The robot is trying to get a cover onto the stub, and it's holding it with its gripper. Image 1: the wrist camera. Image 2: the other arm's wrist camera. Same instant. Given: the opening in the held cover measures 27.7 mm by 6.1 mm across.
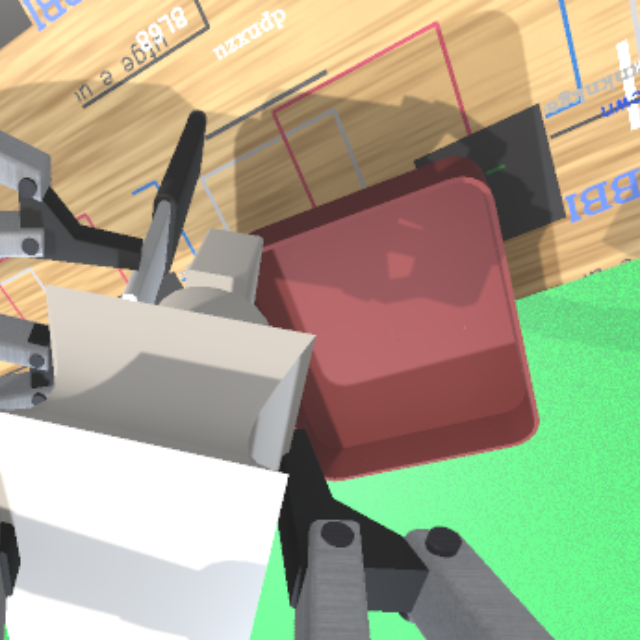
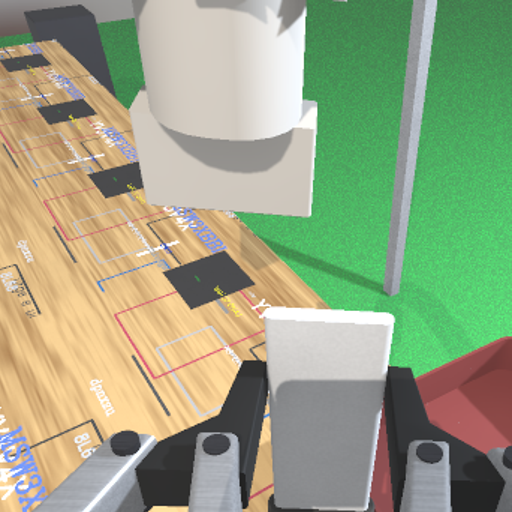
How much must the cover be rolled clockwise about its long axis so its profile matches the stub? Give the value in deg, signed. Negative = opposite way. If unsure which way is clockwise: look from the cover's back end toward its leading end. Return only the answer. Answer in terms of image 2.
2.6

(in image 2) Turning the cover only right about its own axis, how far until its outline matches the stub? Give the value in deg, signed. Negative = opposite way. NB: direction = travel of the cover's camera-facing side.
-2.6

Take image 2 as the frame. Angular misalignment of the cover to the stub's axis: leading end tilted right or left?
Left

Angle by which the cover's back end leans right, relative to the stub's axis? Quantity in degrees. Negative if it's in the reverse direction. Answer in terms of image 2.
2.1

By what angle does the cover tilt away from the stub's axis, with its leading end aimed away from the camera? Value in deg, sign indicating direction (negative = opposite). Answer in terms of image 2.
7.3

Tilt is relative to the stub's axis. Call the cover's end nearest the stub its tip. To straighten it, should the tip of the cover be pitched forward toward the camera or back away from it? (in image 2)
The tip should be pitched forward toward the camera.

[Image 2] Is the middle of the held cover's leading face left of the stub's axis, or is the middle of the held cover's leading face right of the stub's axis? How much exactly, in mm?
Left, 18.9 mm

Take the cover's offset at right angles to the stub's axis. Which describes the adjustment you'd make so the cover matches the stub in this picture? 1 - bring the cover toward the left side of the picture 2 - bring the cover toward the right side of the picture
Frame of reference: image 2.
2

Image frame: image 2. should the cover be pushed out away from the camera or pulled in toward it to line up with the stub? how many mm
pulled in toward the camera, 27.2 mm

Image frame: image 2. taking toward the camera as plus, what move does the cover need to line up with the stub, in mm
+27.2 mm
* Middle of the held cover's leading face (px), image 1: (228, 300)
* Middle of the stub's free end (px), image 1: (127, 336)
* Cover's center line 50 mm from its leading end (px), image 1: (172, 443)
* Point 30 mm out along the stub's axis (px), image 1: (103, 404)
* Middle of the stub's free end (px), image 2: (329, 315)
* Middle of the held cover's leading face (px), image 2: (232, 196)
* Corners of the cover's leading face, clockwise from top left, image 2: (158, 175), (311, 187), (310, 218), (146, 205)
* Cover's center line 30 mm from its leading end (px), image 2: (224, 42)
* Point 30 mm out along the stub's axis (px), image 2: (336, 163)
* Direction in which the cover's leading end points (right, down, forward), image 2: [-0.11, 0.66, 0.74]
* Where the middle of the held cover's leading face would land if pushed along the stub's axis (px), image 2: (237, 246)
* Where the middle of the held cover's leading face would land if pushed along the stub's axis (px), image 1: (231, 276)
